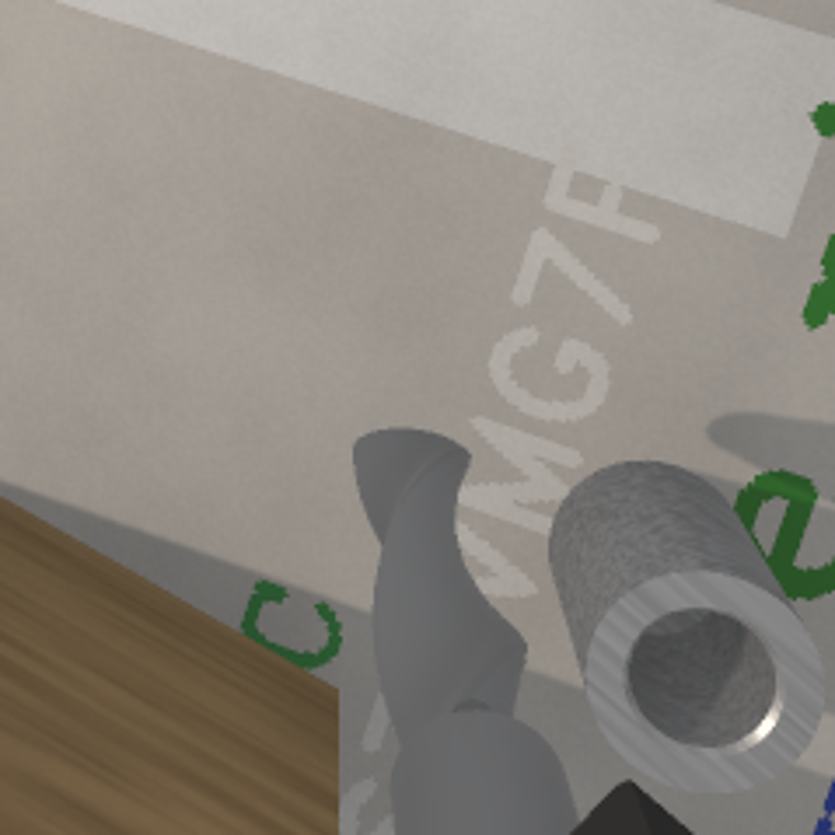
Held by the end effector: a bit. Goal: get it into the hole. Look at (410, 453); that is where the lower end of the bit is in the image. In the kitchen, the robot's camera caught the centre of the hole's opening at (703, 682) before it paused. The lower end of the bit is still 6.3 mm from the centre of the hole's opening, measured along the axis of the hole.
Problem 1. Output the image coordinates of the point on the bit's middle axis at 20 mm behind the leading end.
(432, 562)

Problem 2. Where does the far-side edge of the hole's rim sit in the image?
(724, 750)

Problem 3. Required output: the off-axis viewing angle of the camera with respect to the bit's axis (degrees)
27

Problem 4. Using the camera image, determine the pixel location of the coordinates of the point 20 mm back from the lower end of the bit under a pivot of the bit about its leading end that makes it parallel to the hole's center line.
(422, 555)

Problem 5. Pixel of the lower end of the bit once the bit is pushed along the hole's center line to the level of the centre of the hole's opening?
(407, 427)

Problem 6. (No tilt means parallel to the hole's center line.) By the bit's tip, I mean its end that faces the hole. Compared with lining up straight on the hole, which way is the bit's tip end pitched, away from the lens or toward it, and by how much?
Toward the lens, 2°

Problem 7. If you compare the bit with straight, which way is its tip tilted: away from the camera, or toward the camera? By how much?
Toward the camera, 2 degrees

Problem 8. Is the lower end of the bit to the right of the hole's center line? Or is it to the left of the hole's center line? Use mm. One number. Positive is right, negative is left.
-22.3

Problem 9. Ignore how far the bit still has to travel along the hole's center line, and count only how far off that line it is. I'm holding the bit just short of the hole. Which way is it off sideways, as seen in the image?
Left.

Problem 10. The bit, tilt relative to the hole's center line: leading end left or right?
left

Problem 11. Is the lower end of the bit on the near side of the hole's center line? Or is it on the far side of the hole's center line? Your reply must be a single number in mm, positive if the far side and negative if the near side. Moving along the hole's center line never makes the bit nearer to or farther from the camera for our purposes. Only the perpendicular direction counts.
-33.9

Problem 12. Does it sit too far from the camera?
No.
